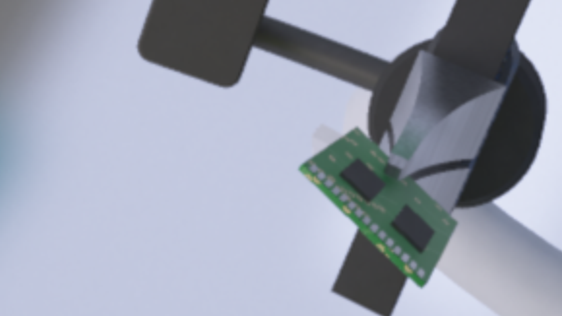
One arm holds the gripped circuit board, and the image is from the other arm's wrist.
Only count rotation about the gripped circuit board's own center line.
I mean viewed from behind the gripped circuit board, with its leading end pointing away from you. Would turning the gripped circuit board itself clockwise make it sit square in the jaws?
Yes
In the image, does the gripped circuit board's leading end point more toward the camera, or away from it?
Toward
